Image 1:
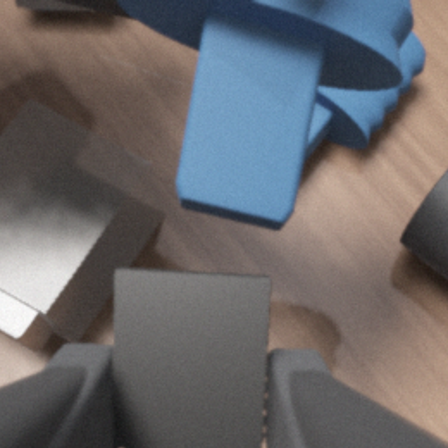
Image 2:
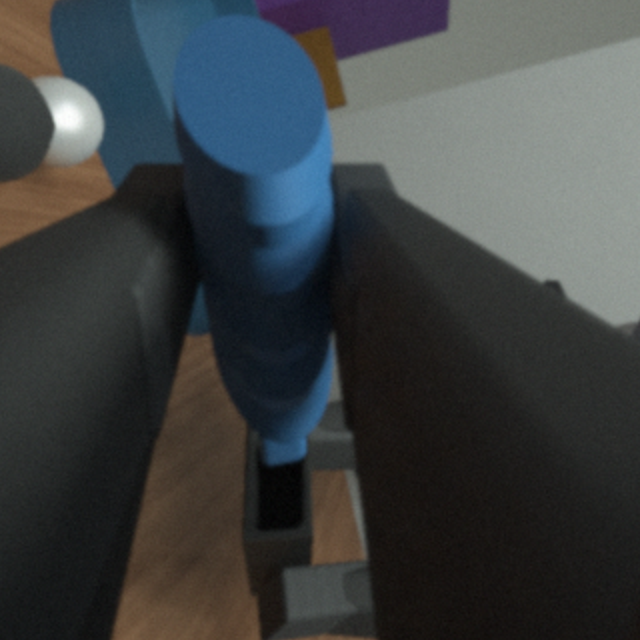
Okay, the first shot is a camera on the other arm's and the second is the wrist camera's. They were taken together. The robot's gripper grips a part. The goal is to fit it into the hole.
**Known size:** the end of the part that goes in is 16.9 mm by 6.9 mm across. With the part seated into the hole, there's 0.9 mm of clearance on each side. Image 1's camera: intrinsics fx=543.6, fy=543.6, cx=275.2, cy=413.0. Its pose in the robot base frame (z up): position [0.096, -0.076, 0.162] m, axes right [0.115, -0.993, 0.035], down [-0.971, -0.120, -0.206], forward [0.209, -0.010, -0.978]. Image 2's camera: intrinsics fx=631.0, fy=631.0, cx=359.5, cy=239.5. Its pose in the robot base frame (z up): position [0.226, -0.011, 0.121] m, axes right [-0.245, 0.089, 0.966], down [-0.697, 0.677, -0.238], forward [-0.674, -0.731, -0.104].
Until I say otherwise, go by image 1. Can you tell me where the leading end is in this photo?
(232, 215)

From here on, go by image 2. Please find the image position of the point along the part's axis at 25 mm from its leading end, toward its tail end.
(268, 312)

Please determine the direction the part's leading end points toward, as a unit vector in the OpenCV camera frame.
[-0.03, 0.78, 0.62]

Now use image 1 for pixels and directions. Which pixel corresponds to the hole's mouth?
(198, 276)

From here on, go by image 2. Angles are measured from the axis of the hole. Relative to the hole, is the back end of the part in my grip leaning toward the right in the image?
No

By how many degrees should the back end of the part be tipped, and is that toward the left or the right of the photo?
2°, toward the right.

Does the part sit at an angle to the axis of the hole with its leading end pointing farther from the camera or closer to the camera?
Closer

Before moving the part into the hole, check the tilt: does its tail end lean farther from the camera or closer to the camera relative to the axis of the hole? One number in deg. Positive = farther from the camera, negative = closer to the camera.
8

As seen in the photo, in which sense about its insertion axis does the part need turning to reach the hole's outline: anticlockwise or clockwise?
clockwise

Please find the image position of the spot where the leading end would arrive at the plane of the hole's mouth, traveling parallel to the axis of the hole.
(278, 446)

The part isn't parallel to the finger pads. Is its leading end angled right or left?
Right

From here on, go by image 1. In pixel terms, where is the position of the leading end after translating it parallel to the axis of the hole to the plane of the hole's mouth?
(229, 278)

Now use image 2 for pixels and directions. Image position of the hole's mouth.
(278, 472)

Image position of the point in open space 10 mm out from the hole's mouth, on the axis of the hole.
(276, 445)

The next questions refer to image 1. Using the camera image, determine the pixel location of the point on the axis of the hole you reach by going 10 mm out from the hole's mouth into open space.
(201, 206)

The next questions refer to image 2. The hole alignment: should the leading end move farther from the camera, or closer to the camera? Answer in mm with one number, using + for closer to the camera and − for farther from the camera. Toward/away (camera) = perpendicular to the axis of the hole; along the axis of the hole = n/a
5

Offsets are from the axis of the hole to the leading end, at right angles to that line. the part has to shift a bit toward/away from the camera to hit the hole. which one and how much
toward, 5 mm

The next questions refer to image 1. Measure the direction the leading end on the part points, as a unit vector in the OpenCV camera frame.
[-0.19, 0.98, 0.07]

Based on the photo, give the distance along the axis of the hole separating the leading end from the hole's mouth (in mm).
9

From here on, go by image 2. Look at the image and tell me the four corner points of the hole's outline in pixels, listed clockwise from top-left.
(253, 422), (302, 419), (305, 529), (249, 532)

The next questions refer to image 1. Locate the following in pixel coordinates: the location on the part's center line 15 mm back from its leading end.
(252, 109)

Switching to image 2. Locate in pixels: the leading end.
(277, 421)

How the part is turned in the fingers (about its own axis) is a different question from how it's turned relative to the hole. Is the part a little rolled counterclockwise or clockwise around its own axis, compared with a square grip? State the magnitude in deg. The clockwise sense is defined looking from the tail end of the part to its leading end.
8 degrees counterclockwise
